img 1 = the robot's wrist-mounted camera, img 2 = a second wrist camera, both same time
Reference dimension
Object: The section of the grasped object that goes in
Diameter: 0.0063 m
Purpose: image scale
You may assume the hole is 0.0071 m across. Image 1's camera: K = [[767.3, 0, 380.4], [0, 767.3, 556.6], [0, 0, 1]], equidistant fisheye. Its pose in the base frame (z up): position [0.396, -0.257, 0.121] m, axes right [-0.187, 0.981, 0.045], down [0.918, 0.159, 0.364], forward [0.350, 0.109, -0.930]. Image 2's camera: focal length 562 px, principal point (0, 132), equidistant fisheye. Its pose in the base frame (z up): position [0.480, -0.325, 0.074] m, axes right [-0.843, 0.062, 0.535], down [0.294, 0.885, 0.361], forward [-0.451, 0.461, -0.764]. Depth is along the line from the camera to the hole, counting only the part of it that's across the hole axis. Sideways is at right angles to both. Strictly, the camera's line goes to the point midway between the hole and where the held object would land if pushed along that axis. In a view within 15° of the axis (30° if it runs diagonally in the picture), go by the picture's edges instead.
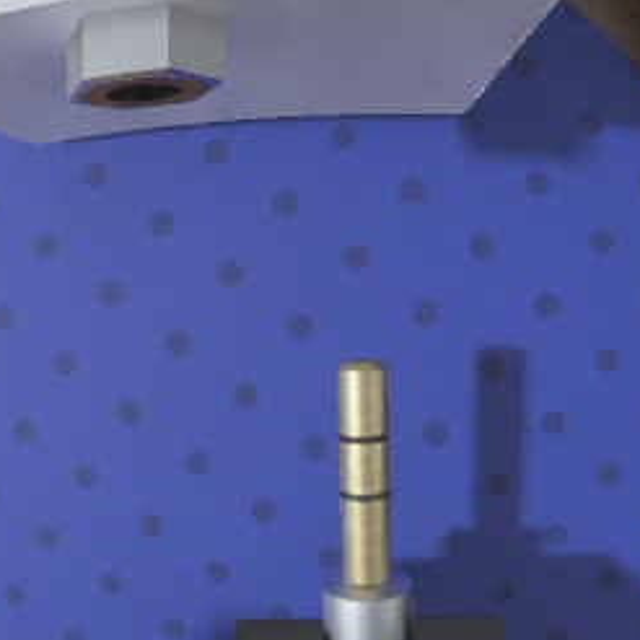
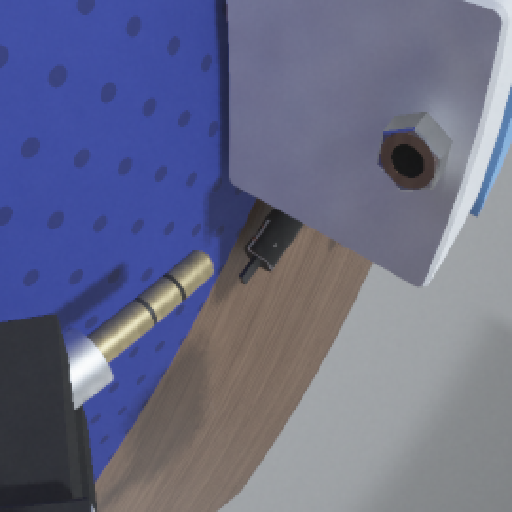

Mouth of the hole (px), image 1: (144, 93)
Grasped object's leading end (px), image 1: (361, 361)
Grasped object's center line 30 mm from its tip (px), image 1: (367, 583)
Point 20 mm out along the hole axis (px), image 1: (151, 305)
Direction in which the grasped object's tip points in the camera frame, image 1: [-0.02, -0.93, -0.36]
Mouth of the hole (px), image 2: (407, 161)
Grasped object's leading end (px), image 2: (205, 260)
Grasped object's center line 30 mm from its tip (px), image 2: (90, 354)
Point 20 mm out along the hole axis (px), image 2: (360, 224)
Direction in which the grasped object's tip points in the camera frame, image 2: [0.81, -0.47, 0.35]
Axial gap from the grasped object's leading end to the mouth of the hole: 29.3 mm
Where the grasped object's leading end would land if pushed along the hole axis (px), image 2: (287, 183)
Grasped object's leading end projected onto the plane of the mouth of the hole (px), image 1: (357, 129)
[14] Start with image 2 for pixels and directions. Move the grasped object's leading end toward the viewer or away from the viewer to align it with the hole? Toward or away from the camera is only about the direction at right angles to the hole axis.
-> Toward
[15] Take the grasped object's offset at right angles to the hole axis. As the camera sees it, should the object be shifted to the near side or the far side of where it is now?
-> the near side
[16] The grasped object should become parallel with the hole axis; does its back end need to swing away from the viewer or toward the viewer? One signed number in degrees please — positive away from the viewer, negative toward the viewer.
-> 0.0
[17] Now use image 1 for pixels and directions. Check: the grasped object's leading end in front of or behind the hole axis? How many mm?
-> Behind, 24.3 mm
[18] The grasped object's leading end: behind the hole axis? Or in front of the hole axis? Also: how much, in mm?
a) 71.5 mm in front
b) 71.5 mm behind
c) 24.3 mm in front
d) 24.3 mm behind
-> d
